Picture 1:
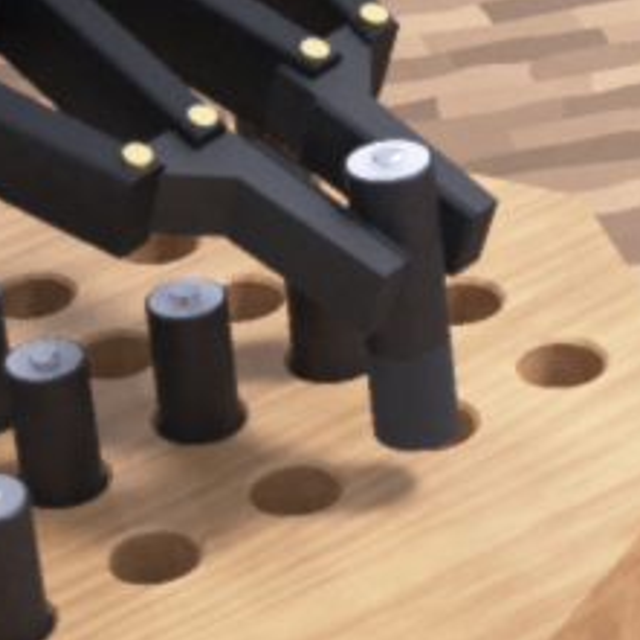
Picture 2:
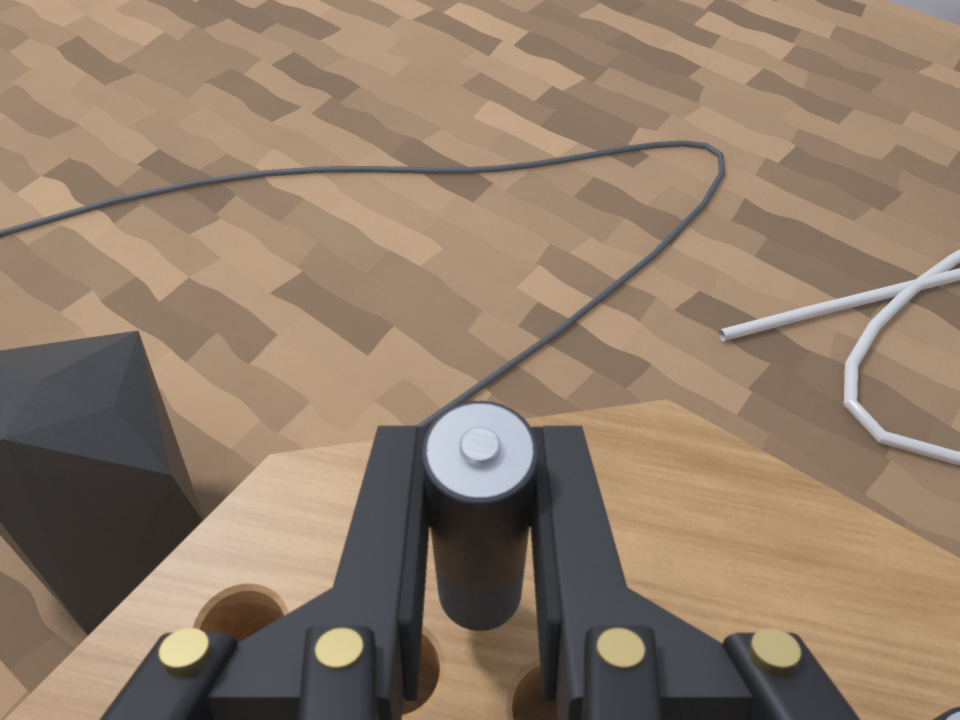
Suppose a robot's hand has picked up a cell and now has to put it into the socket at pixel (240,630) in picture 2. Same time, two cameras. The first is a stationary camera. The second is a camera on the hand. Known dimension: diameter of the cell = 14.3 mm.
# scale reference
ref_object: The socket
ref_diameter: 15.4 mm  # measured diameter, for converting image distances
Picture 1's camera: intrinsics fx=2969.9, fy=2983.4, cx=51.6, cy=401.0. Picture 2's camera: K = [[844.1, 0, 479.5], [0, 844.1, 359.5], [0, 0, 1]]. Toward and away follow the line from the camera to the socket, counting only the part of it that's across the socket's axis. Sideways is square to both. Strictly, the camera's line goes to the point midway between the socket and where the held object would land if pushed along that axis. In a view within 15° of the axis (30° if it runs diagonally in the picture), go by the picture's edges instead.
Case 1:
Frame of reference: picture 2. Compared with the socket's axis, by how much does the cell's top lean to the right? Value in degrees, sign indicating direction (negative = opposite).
-1
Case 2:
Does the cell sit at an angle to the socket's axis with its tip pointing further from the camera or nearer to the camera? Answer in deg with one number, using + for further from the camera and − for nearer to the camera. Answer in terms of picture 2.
+2
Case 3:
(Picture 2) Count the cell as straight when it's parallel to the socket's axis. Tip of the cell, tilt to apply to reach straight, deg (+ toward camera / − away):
2°
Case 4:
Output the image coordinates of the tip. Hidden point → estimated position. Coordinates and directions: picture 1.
(416, 430)
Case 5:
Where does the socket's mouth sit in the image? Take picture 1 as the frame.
(559, 361)
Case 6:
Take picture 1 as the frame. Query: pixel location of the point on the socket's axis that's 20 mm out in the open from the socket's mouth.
(555, 263)
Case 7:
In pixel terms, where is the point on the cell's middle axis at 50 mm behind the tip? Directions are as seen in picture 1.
(388, 160)
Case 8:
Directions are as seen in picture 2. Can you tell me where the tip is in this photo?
(480, 589)
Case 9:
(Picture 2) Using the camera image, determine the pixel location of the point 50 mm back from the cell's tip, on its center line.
(479, 448)
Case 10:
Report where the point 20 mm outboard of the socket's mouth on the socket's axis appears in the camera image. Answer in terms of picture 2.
(212, 587)
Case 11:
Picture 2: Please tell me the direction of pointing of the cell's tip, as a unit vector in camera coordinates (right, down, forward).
[0.00, 0.57, 0.82]
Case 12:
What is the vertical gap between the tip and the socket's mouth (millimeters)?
10.4 mm
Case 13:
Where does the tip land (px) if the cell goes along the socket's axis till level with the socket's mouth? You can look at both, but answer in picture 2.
(480, 611)
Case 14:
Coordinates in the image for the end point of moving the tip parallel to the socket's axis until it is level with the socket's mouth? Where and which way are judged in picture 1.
(420, 482)
